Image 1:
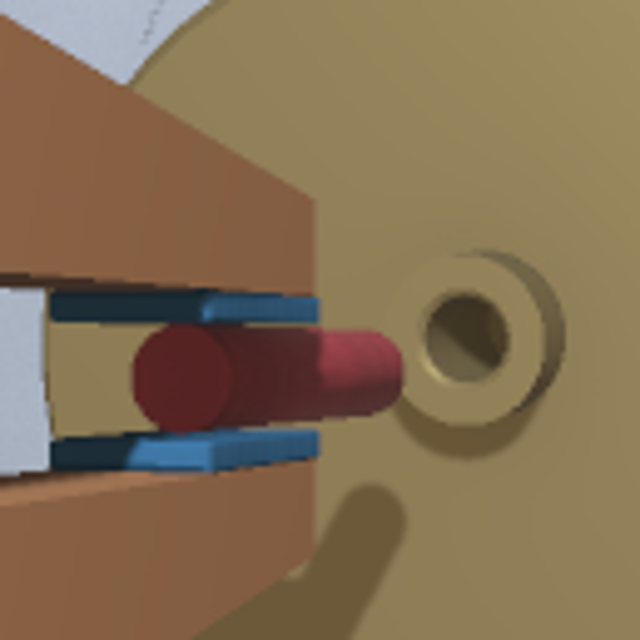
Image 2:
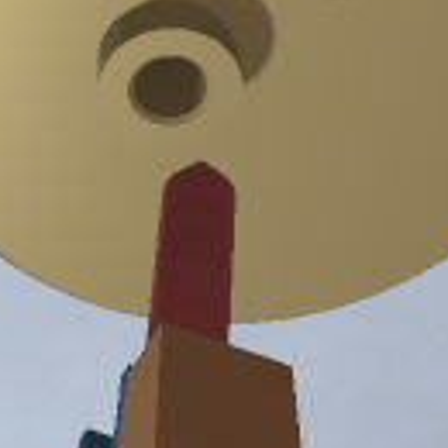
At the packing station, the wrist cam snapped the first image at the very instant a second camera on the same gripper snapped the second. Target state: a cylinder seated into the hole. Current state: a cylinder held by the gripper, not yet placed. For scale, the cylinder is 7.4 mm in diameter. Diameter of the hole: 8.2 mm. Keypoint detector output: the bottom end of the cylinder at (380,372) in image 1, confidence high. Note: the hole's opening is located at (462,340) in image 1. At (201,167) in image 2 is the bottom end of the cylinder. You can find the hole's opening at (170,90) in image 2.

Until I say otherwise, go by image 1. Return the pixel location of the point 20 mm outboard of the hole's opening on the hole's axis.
(379,361)
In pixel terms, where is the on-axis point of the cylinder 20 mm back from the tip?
(301,375)
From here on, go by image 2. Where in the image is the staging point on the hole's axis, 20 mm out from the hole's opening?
(181,199)
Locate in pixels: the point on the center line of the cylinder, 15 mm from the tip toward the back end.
(193,267)
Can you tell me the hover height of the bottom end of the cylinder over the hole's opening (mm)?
15.5
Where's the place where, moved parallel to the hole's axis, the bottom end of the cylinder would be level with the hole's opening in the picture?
(191,86)
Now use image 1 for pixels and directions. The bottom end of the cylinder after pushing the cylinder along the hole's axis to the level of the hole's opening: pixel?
(444,355)
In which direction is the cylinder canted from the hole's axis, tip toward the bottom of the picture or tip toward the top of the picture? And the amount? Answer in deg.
4° down
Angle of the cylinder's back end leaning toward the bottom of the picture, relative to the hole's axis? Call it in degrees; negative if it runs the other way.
-4
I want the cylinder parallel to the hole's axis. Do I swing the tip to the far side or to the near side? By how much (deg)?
6° to the near side
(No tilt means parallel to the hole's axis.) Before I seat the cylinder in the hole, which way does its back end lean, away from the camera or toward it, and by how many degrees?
Toward the camera, by 6 degrees.
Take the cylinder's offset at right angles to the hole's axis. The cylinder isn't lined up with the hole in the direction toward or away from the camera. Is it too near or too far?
Too far
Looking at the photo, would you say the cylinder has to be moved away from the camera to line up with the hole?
No
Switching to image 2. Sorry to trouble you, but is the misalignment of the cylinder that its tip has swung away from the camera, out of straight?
No
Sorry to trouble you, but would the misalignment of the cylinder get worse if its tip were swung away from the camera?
No
